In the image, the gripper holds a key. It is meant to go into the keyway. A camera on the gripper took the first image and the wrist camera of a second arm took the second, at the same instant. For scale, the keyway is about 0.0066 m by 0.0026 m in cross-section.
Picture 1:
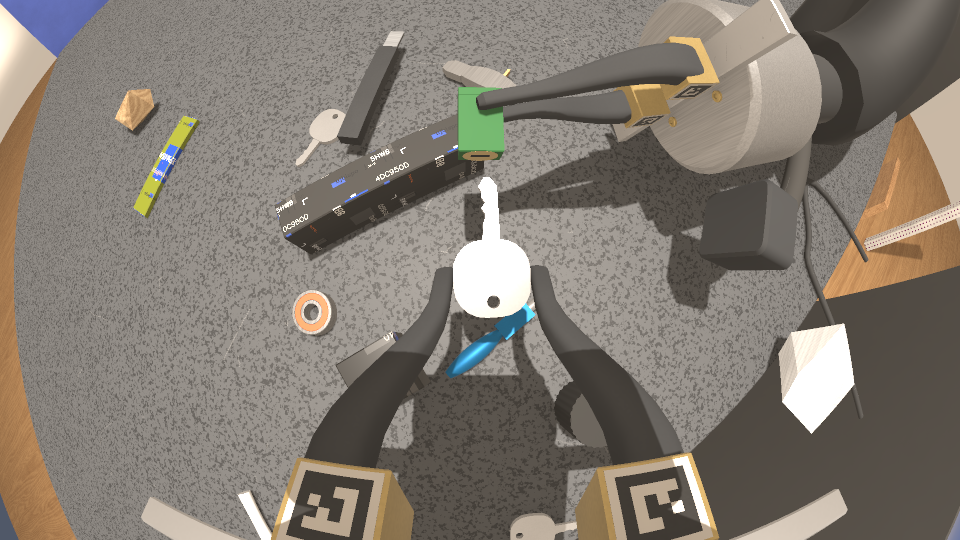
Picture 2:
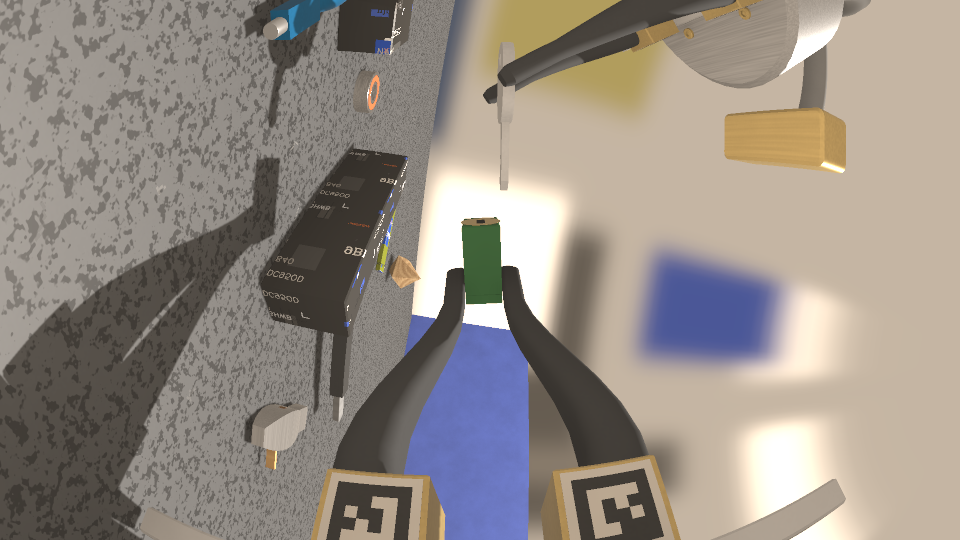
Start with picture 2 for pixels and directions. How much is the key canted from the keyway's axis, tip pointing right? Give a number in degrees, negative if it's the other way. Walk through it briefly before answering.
Tip at (503, 189)
30 mm back along its center line: (505, 90)
If it were straight, that would be at (499, 90)
The difference has a component of 5.5 px right
At about 3.43 px/mm, that's 5.5 / 3.43 = 1.6 mm
Its back end leans asin(1.6 / 30) = 3° that way, so its tip points left
So: -3
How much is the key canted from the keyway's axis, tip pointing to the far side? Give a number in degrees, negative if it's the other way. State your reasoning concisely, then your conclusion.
Tip at (503, 189)
30 mm back along its center line: (505, 90)
If it were straight, that would be at (499, 90)
The difference has a component of 0.5 px to the near side
At about 0.64 px/mm, that's 0.5 / 0.64 = 0.8 mm
Its back end leans asin(0.8 / 30) = 2° that way, so its tip points to the far side
So: +2
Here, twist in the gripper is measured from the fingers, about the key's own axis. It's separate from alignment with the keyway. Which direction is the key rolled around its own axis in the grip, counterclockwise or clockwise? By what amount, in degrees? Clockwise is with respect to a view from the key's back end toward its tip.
Clockwise, 6°
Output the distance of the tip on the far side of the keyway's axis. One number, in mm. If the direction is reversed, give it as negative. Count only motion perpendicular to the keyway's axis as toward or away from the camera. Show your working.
Picture 2: tip at (503, 189), keyway at (480, 221)
Picture 1: tip at (486, 178), keyway at (480, 156)
Let g be the gap along the axis, d the offset away from picture 2's camera, and s the offset to the right in picture 2
s ≈ 7.3 mm
In picture 2 it looks 9.2 mm out along the axis: 0.98 g + 0.17 d - 0.01 s = 9.2
In picture 1 it looks 1.8 mm across the axis (right is positive): -0.99 d + 0.12 s = 1.8
Solving: g = 9.6 mm, d = -0.9 mm
So: -0.9
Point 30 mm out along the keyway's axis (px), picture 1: (482, 242)
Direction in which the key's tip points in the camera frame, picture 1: [-0.05, -1.00, 0.01]
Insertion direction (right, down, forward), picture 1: [-0.02, -1.00, -0.04]
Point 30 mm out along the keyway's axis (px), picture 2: (476, 122)
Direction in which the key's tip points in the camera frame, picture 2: [-0.01, 0.94, 0.33]
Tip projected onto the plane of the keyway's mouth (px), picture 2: (504, 221)
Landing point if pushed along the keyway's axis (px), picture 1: (485, 149)
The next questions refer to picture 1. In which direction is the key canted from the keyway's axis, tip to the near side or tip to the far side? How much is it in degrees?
Far side, 3°
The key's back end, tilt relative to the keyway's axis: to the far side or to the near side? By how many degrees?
Near side, 3°
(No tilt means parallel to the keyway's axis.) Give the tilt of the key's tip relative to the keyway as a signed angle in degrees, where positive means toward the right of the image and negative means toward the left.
-2°
